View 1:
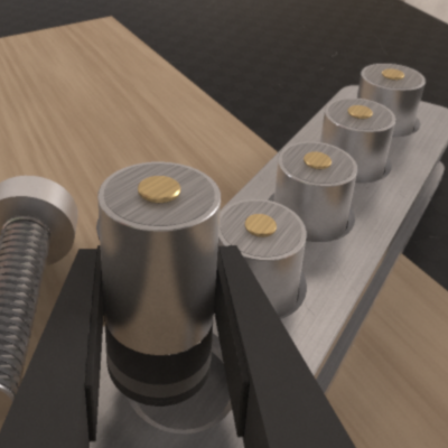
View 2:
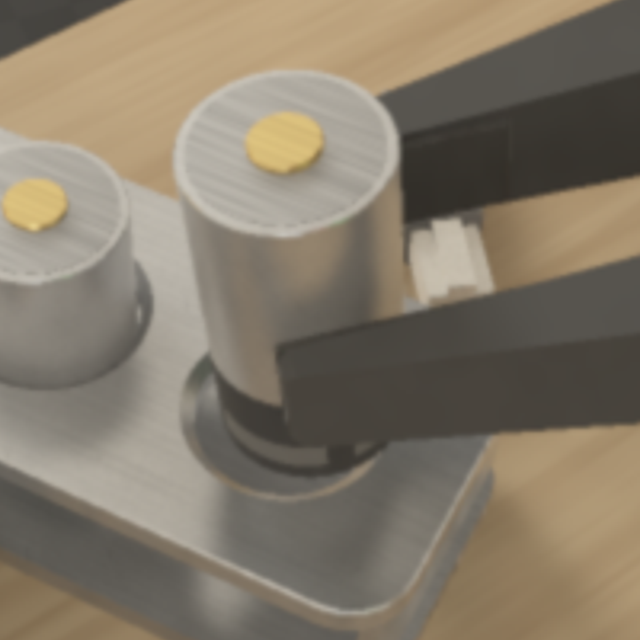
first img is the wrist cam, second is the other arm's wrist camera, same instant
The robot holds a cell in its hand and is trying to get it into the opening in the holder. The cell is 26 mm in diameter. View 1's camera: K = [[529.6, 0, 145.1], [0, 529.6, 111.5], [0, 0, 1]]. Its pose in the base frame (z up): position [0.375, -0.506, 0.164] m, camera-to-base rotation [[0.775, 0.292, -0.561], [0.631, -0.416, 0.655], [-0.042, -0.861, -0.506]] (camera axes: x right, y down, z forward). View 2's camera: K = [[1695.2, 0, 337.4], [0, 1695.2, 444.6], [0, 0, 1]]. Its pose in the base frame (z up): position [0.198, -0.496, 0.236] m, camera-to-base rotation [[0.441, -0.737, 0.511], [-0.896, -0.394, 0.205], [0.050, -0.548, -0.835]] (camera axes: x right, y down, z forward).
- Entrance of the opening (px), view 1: (181, 373)
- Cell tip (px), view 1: (158, 359)
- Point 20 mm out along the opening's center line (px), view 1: (180, 323)
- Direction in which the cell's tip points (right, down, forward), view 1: [0.01, 0.91, 0.42]
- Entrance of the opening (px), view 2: (285, 409)
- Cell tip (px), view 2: (314, 400)
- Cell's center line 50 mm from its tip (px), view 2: (285, 147)
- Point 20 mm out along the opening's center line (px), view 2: (289, 325)
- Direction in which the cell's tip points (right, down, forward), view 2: [0.05, 0.56, 0.83]
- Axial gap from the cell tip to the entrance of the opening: 0.0097 m
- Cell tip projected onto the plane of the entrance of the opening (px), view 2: (311, 439)
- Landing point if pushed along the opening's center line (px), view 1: (159, 383)

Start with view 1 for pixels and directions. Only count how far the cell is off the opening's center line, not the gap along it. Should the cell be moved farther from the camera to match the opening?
Yes

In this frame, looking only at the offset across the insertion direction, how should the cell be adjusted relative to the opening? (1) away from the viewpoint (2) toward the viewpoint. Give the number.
1

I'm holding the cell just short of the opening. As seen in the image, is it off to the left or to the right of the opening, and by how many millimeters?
To the left, 5.7 mm

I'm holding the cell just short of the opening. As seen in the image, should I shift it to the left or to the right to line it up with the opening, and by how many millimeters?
To the right, 5.7 mm

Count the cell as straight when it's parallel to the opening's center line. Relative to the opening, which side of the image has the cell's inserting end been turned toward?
Left

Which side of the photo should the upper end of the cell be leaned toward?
The left.

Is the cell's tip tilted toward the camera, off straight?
Yes.

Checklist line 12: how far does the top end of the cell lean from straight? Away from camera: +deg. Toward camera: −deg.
6°

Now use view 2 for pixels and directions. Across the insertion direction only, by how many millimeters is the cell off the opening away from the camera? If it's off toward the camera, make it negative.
-4.9 mm
